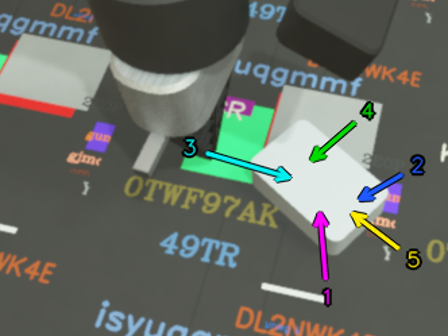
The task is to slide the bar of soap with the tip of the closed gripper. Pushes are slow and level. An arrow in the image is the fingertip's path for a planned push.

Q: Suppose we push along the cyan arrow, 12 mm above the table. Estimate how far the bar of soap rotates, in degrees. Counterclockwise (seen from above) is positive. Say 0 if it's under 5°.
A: 0
